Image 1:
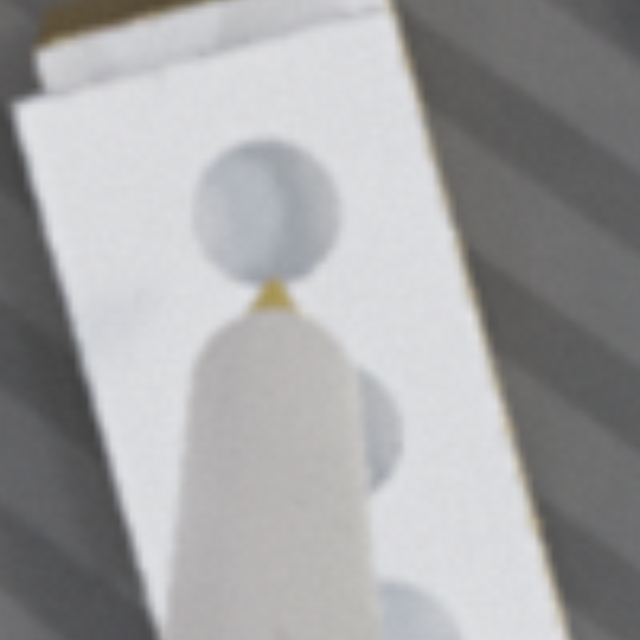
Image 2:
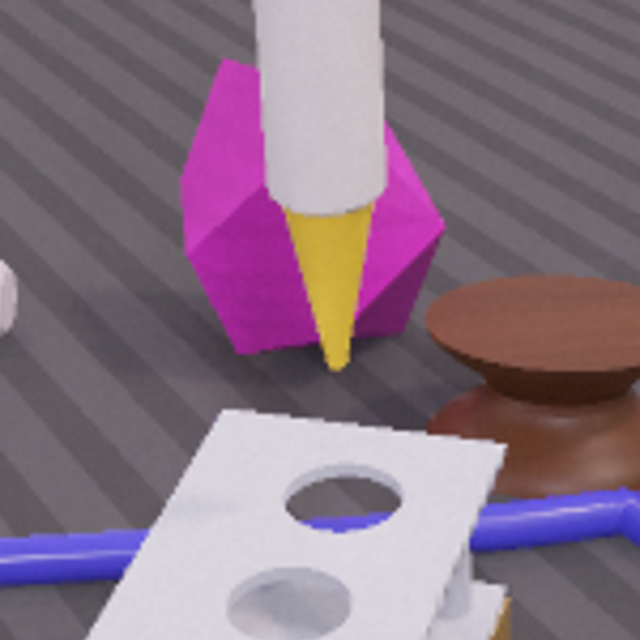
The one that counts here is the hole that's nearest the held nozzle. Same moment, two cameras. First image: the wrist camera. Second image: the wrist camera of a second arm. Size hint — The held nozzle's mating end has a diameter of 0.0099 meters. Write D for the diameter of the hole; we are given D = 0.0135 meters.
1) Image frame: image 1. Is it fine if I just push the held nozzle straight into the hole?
Yes. It's lined up and straight, so slide it straight in.
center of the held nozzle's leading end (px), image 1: (273, 290)
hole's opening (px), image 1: (266, 213)
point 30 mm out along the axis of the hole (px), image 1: (266, 332)
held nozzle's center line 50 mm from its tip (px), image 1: (272, 577)
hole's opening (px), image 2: (343, 497)
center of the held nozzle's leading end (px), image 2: (337, 364)
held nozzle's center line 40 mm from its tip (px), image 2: (317, 18)
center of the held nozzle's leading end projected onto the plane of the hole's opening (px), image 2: (344, 502)
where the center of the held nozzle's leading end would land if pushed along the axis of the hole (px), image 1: (273, 222)
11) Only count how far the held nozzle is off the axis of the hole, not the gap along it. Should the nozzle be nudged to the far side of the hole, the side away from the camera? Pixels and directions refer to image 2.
Yes
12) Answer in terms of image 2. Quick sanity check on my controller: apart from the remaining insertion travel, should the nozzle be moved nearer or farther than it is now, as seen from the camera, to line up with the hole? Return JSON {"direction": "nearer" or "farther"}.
{"direction": "farther"}
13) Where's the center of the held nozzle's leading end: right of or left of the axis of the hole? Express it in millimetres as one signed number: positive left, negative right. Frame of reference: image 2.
-0.1
